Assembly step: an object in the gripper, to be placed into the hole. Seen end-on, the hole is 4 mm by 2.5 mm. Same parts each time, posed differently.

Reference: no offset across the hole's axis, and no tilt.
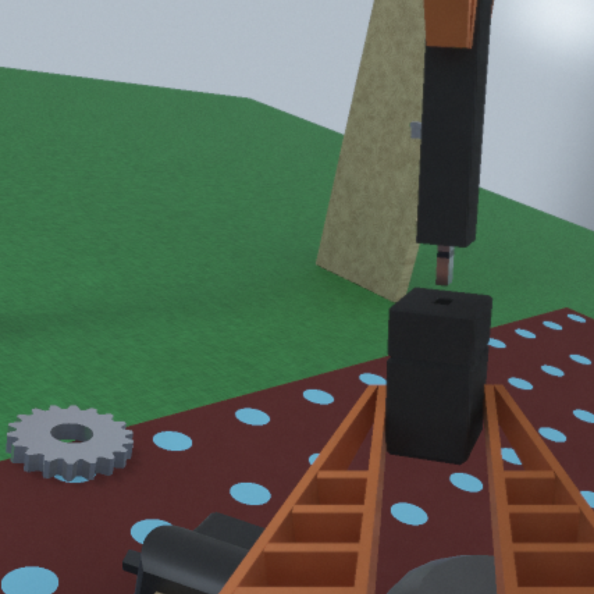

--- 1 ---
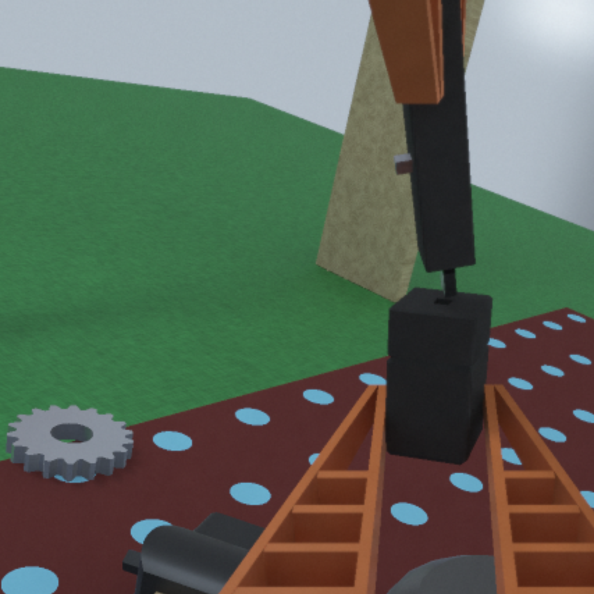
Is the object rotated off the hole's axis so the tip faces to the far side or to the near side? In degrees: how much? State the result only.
Far side, 20.1°

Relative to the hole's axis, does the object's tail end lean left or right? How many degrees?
Left, 7.0°

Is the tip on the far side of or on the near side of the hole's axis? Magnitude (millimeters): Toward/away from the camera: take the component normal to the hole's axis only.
Far side, 3.7 mm
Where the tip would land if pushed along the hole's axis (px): (448, 296)

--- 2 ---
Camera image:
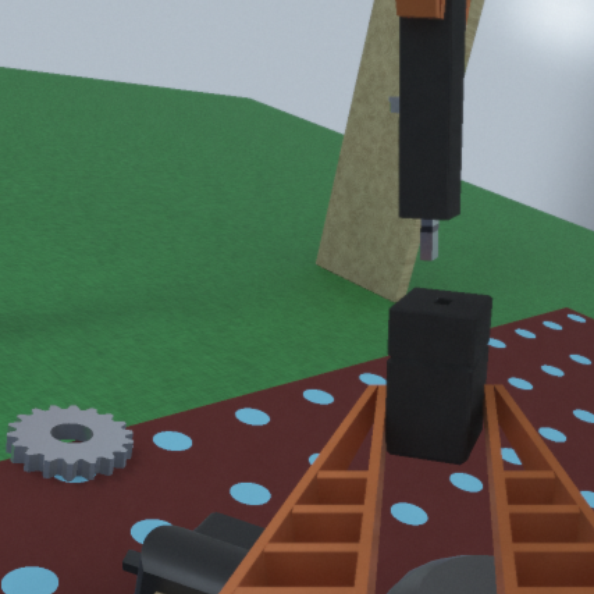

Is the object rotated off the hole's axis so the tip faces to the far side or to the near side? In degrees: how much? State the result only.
Near side, 0.5°

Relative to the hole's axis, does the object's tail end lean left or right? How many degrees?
Left, 1.9°

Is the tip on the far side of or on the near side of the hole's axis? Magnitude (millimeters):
Far side, 0.8 mm
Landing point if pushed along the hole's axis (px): (426, 299)

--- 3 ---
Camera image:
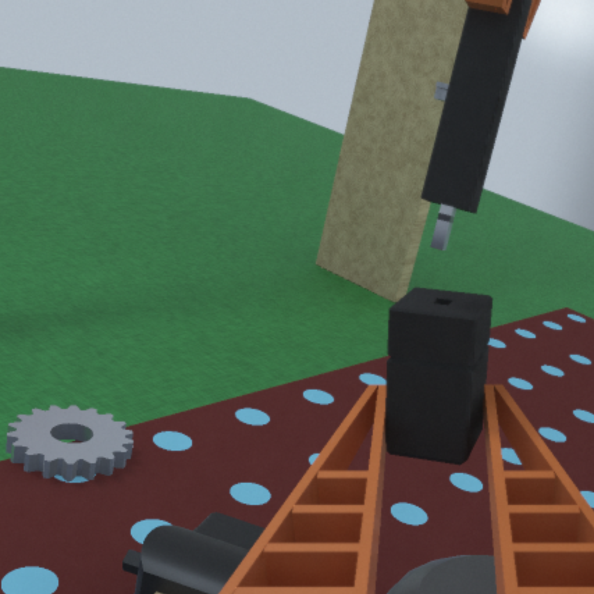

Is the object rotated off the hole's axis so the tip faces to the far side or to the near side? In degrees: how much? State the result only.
Near side, 9.4°

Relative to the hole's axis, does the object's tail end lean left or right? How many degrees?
Right, 11.3°

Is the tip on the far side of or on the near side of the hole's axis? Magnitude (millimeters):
Near side, 0.2 mm
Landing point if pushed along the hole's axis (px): (435, 300)

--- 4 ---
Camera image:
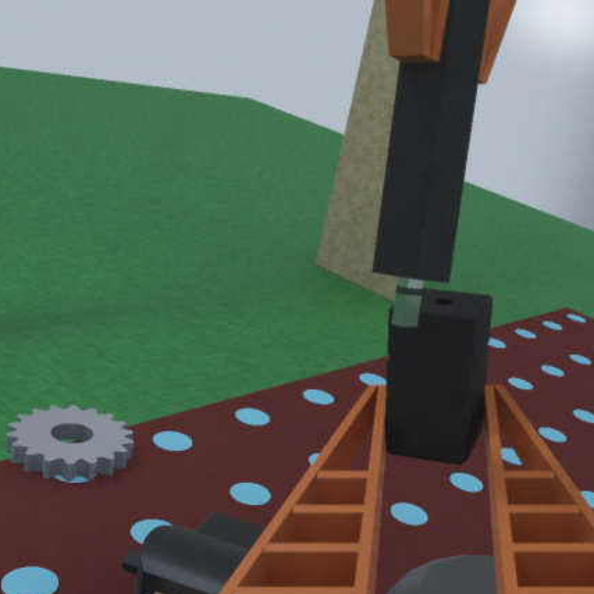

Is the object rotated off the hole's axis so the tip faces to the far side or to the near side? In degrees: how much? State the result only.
Near side, 11.3°

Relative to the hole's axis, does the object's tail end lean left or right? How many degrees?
Right, 5.2°

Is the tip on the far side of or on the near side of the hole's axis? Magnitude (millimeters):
Near side, 17.9 mm
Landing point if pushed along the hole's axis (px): (404, 329)

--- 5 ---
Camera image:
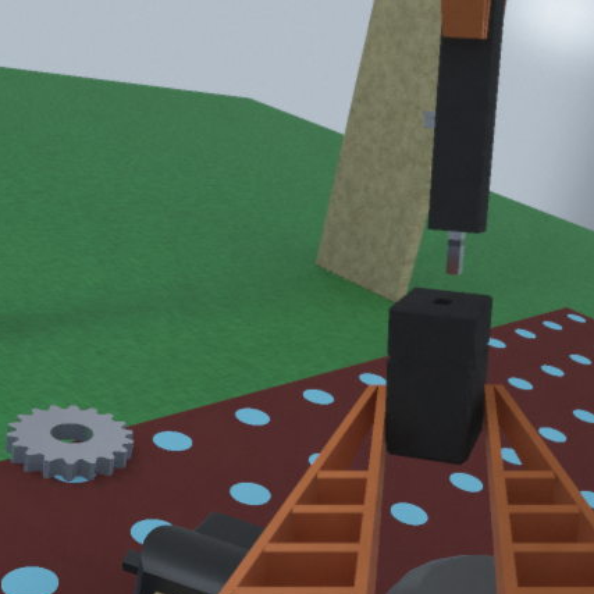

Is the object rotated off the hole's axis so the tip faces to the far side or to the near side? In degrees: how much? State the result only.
Near side, 6.6°

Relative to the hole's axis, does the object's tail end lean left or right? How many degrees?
Right, 0.8°

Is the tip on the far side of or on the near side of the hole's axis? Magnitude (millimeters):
Near side, 0.2 mm
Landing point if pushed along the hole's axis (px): (452, 302)

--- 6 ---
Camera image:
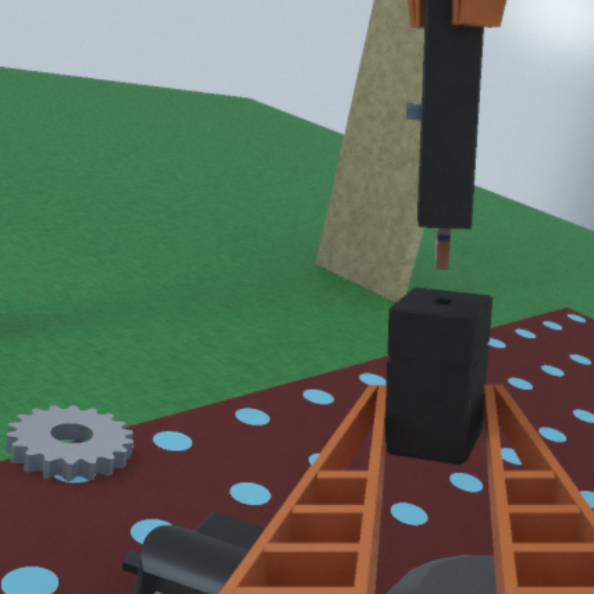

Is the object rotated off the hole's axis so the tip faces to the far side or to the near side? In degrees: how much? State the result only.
Near side, 0.3°

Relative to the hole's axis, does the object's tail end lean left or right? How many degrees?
Left, 0.4°

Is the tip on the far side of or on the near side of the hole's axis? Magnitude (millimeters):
Near side, 1.3 mm
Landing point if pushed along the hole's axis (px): (439, 302)

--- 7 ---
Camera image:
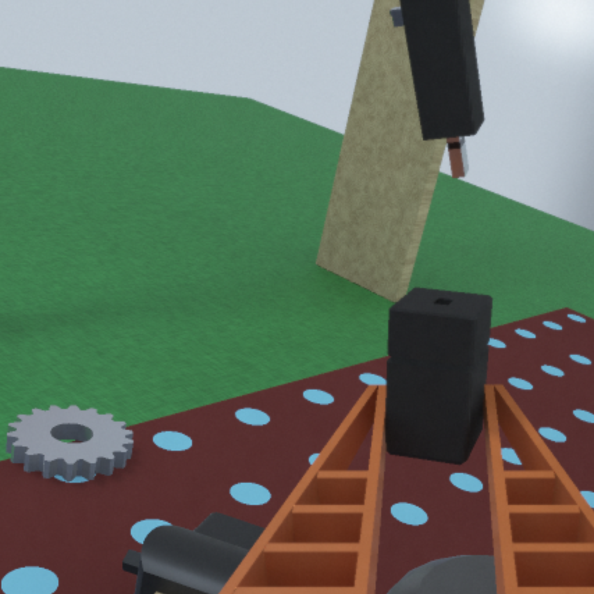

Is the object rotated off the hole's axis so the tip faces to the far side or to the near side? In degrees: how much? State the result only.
Far side, 12.1°

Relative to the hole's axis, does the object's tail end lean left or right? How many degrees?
Left, 11.8°

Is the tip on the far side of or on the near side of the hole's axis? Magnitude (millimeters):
Near side, 0.4 mm
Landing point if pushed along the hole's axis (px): (452, 302)
